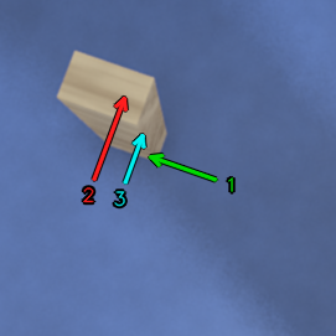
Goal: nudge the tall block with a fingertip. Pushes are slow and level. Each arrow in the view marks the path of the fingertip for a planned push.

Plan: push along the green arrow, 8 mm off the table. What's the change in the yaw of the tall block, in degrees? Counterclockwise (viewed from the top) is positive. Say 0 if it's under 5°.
-7
